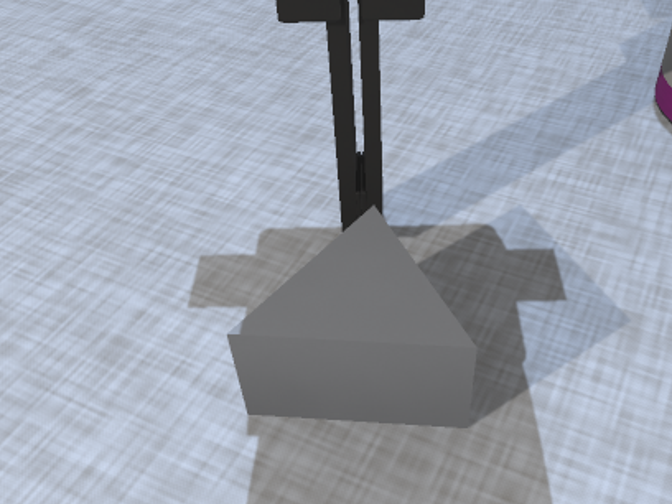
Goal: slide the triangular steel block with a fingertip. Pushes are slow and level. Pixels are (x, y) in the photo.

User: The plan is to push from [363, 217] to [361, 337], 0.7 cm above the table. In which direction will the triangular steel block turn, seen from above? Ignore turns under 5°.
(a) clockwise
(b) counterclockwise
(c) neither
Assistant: a
